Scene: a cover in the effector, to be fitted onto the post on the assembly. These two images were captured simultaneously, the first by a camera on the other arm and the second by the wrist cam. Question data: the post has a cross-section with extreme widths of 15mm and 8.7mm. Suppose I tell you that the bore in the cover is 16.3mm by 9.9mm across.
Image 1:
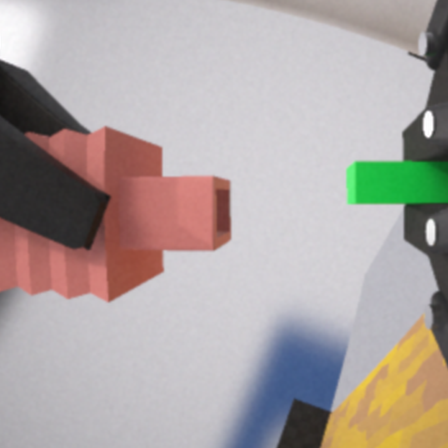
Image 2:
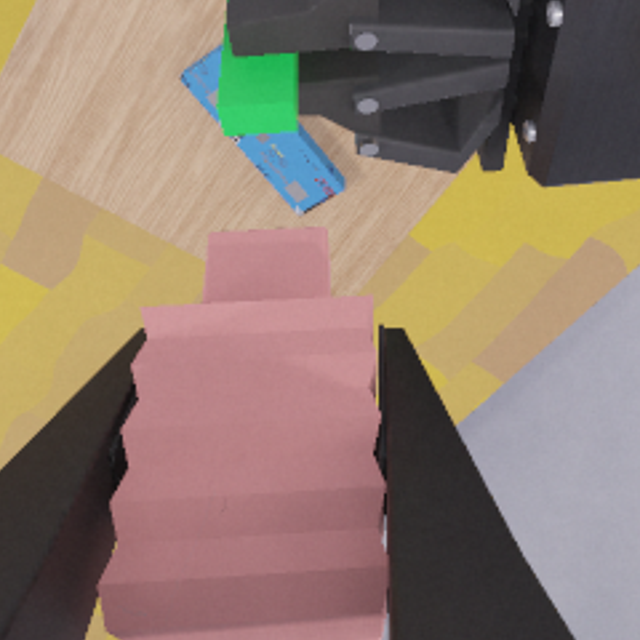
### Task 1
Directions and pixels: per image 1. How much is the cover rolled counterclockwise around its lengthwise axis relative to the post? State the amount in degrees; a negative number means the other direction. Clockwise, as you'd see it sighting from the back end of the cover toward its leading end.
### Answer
-2

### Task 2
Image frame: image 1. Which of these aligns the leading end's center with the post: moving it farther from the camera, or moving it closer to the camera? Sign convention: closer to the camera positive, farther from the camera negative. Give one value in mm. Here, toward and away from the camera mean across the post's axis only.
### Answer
-3.0

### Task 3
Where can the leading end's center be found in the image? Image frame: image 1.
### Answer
(223, 211)

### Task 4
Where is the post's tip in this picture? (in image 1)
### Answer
(350, 184)

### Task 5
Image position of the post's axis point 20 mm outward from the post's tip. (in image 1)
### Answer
(260, 185)

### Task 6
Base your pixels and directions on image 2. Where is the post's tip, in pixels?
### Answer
(257, 119)

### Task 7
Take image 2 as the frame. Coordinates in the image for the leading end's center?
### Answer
(271, 250)

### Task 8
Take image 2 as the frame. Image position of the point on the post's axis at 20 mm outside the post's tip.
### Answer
(253, 198)

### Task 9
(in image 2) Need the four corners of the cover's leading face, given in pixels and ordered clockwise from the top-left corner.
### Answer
(207, 230), (327, 225), (330, 269), (220, 274)

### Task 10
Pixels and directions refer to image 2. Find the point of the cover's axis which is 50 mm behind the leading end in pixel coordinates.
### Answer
(262, 548)

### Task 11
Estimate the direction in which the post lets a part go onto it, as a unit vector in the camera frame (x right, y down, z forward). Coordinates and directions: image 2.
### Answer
[-0.06, -0.77, 0.64]

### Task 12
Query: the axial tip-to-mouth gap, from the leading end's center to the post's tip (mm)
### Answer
27.8 mm

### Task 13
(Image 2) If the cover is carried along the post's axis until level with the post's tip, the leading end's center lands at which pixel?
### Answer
(275, 138)

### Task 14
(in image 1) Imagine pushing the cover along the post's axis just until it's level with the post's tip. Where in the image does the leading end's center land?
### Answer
(352, 211)
